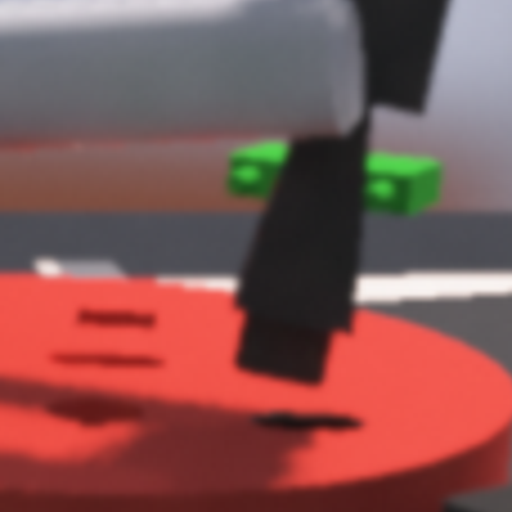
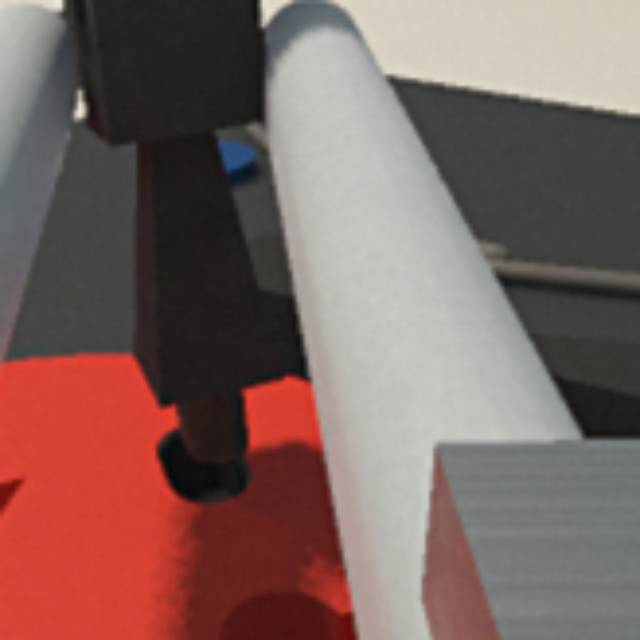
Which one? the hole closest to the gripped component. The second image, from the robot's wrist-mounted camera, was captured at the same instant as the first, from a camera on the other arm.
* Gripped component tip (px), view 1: (277, 376)
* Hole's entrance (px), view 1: (308, 420)
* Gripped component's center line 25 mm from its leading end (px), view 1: (323, 171)
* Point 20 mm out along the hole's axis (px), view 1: (319, 257)
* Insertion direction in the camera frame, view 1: [-0.07, 0.96, 0.29]
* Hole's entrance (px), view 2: (202, 461)
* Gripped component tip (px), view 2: (213, 438)
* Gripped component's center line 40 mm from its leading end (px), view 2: (166, 66)
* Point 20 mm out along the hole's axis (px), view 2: (193, 296)
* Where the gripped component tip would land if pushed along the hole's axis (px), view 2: (216, 483)
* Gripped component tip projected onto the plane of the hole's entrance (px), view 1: (274, 420)

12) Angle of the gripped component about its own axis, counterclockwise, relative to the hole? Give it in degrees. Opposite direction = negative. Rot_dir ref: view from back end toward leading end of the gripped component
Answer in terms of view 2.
-1

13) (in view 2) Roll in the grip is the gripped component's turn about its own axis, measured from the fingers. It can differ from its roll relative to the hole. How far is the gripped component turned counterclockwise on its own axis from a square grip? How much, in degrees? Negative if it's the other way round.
14

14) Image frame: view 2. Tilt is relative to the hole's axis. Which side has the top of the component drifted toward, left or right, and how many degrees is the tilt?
Left, 4°

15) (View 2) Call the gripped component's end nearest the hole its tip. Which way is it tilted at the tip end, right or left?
right

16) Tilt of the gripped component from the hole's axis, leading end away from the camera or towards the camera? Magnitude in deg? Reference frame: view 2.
Towards, 9 deg

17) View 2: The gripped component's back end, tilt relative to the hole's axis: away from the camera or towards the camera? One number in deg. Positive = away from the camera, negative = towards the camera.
9

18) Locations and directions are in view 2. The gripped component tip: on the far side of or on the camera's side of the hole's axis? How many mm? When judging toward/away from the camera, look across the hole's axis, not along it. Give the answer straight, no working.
Camera's side, 3.9 mm
